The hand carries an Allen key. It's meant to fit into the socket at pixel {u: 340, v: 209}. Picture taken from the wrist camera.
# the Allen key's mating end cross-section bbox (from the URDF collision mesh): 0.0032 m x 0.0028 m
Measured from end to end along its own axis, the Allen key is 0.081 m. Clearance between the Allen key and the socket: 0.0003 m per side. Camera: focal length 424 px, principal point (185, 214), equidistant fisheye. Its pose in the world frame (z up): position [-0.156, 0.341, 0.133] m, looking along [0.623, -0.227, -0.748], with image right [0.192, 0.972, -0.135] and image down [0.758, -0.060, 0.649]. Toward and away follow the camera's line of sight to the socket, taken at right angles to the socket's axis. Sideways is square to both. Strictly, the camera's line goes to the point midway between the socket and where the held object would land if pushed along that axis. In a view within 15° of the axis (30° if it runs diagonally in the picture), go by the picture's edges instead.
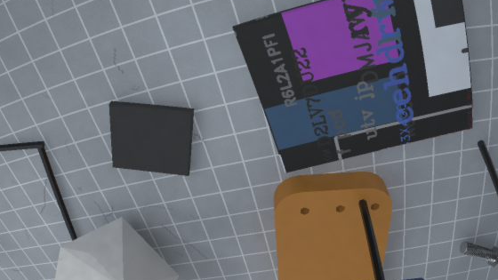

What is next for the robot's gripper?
Turn the Allen key 8 deg anticlockwise, as seen from its tail end. Move the Allen key 0.89 cm to the left and 0.07 cm further from the camera. Then guide it straight in.
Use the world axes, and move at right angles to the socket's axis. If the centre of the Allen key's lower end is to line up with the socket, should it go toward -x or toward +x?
+x
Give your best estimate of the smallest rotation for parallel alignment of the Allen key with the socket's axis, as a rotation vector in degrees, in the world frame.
[-1, 0, 0]
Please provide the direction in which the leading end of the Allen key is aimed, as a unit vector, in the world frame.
[0.00, 0.02, -1.00]
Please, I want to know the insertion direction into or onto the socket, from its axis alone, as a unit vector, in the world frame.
[0.00, 0.00, -1.00]
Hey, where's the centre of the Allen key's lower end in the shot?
(362, 202)
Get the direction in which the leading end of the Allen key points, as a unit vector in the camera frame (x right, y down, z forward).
[0.16, -0.65, 0.74]
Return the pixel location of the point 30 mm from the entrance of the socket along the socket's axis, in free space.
(352, 267)
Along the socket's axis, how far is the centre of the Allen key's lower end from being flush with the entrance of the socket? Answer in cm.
0.02 cm
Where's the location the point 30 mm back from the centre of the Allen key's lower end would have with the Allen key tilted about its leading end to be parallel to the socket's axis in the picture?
(377, 260)
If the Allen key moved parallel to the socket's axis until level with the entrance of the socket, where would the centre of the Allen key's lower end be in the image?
(362, 201)
